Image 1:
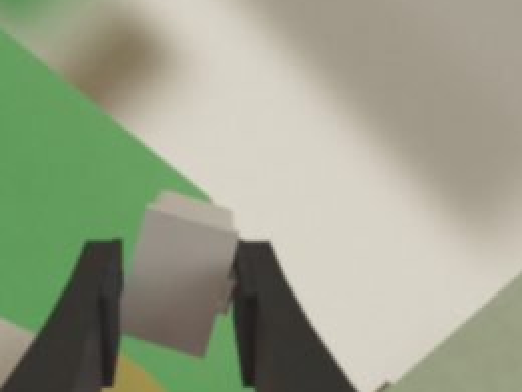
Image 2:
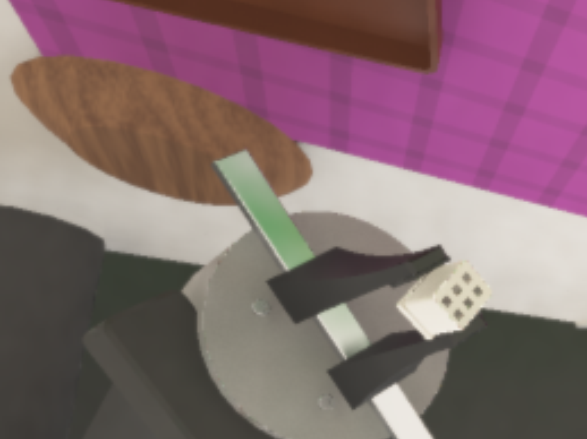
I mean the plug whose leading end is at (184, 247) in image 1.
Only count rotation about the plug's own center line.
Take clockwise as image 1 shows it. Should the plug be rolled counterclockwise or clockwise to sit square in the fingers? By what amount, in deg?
counterclockwise, 15°

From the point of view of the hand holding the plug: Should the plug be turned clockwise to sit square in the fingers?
no

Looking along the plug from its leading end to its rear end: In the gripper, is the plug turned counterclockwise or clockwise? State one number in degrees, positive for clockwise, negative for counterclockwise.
-15
